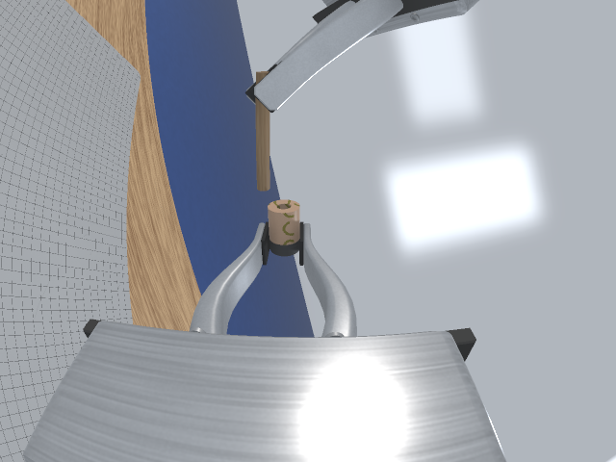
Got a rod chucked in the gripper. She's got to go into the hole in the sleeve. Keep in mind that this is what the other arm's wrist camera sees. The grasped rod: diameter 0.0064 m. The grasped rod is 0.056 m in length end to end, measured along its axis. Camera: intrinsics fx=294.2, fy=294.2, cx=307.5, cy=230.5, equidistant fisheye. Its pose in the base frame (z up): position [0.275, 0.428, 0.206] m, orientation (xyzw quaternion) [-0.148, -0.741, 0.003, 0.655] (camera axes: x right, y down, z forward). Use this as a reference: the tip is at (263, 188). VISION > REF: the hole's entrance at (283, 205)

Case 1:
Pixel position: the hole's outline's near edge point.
(284, 208)
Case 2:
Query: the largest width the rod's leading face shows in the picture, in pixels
13 px
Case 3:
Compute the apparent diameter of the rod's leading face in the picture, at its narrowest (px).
6 px
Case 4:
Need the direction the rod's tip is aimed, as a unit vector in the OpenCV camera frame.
[-0.06, 0.81, 0.58]
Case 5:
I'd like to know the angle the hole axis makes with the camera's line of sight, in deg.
65.7 degrees
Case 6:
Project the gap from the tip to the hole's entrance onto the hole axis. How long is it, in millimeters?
5.8 mm
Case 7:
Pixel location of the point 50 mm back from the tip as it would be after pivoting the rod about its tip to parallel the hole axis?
(259, 85)
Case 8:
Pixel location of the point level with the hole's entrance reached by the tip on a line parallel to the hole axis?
(263, 199)
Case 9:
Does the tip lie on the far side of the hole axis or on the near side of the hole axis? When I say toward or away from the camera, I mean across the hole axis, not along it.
far side
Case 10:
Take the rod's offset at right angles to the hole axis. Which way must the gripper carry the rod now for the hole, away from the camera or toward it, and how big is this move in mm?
Toward the camera, 9.6 mm.
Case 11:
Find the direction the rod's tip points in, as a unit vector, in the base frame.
[-0.38, 0.87, -0.30]
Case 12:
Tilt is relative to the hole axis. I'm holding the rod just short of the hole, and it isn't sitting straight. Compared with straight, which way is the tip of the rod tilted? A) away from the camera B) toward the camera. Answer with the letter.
A
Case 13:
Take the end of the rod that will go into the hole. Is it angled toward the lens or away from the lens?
Away from the lens
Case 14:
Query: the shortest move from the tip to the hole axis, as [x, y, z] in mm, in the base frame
[6.9, 5.0, 10.5]
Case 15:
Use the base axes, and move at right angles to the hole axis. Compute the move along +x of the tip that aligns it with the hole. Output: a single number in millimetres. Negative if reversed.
6.9
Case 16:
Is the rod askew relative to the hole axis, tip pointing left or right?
left
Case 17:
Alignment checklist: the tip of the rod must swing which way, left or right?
right
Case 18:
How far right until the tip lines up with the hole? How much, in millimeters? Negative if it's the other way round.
9.6
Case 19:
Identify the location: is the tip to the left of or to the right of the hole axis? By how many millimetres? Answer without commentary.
left, 9.6 mm
